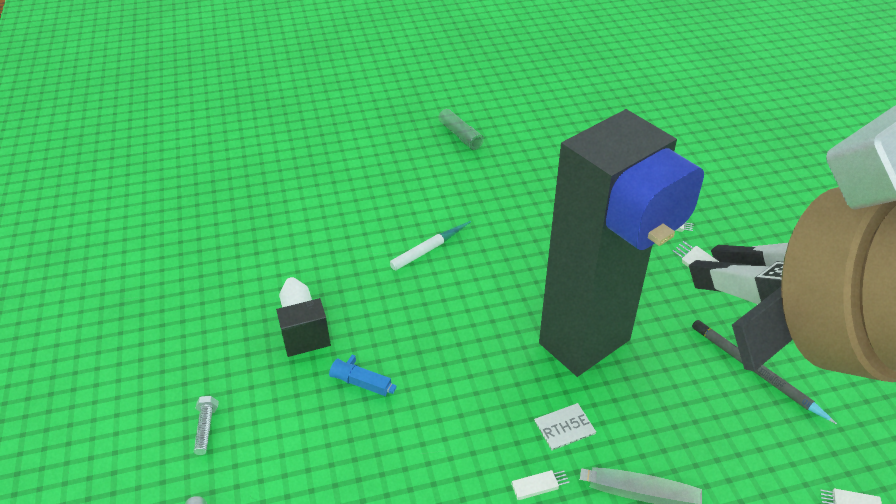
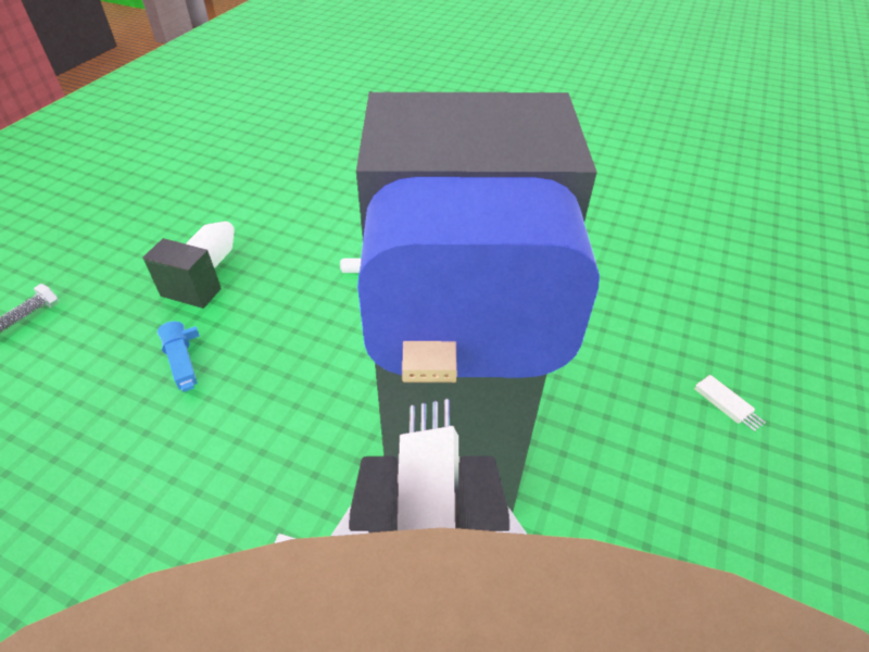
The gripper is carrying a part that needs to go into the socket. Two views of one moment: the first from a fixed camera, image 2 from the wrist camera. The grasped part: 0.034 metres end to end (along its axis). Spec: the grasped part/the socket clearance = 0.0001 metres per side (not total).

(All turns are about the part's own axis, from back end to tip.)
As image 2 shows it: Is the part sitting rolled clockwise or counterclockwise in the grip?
Counterclockwise
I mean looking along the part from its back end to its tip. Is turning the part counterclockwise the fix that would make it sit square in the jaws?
No
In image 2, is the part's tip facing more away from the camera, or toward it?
Away
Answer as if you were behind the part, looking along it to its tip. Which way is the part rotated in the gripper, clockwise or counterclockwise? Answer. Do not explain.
Counterclockwise
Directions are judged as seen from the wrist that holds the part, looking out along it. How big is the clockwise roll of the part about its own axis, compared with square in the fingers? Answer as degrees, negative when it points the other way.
-19
